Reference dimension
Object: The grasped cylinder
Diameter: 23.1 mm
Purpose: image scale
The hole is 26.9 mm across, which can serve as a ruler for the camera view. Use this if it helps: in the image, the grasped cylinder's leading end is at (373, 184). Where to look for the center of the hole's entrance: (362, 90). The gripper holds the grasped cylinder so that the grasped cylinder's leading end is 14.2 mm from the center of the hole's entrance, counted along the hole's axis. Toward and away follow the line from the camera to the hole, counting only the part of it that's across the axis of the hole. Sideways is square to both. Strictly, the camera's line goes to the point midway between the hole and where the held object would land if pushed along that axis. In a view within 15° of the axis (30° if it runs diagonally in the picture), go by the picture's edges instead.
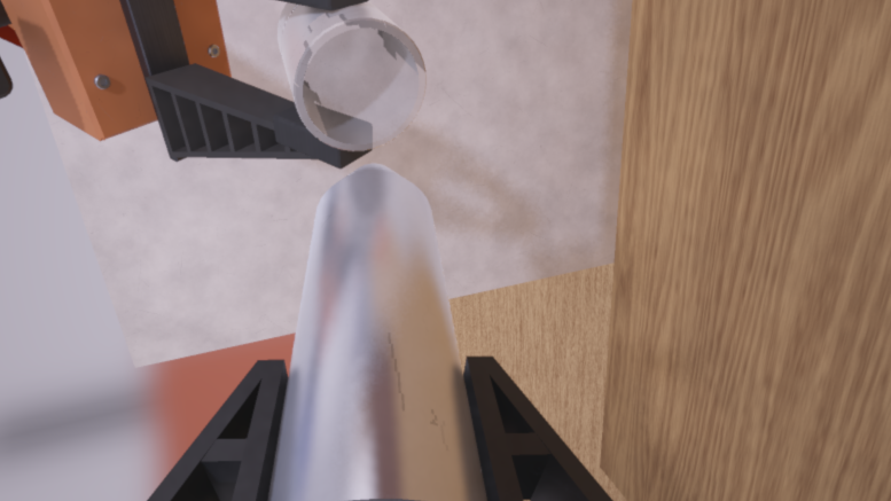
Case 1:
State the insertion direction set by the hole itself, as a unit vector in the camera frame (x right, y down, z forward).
[-0.26, -0.58, 0.78]

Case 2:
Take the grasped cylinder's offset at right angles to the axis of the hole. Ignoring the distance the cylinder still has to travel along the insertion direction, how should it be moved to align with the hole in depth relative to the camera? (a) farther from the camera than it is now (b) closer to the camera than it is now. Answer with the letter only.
b

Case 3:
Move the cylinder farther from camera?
No

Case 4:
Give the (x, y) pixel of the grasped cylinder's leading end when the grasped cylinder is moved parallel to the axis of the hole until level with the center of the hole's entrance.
(359, 154)

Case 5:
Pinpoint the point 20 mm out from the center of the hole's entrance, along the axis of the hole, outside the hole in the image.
(386, 128)

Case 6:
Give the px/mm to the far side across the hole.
4.2

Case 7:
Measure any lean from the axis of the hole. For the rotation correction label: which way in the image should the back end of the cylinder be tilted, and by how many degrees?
Right, 12°

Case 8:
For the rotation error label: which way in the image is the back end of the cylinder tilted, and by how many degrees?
Left, 12°

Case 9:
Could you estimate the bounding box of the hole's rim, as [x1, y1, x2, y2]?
[302, 28, 418, 144]

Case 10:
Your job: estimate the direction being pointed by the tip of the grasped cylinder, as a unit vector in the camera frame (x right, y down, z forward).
[-0.02, -0.59, 0.81]

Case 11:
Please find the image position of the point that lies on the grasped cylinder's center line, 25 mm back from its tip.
(374, 260)

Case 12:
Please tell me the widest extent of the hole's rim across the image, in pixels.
120

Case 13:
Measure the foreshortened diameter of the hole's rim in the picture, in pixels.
112

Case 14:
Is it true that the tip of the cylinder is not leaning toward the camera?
Yes

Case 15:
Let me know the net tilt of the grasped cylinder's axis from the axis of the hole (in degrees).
14
